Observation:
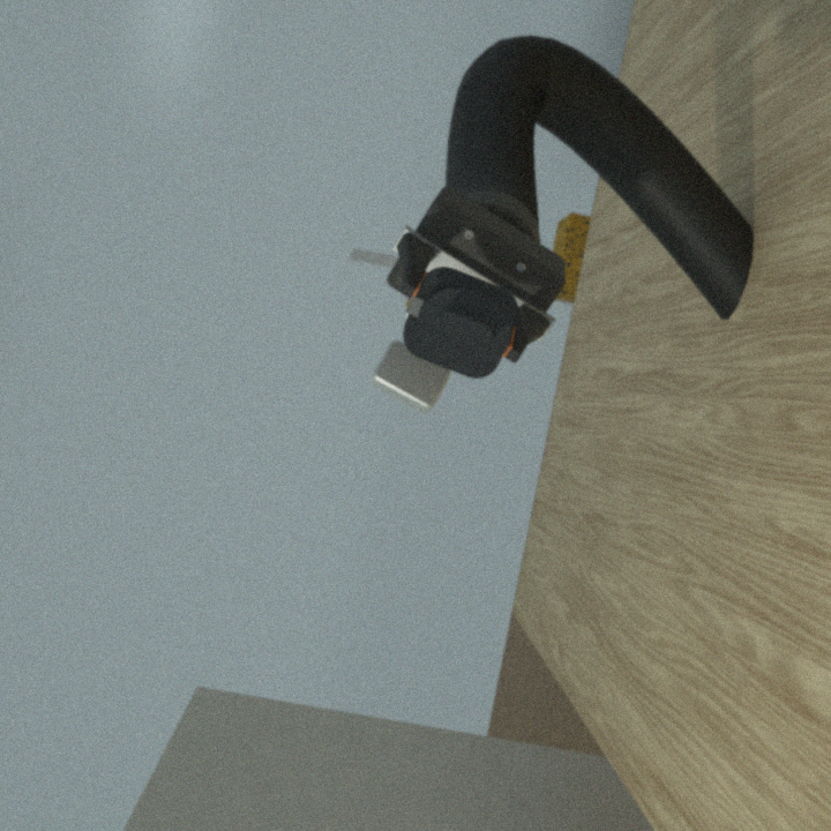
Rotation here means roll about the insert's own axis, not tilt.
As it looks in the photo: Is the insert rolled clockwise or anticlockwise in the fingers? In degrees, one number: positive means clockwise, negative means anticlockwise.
-10
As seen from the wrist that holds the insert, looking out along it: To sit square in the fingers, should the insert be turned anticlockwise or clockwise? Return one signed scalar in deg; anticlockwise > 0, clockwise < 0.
10
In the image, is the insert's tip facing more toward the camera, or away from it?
toward
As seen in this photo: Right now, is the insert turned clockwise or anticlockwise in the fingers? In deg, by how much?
anticlockwise, 10°
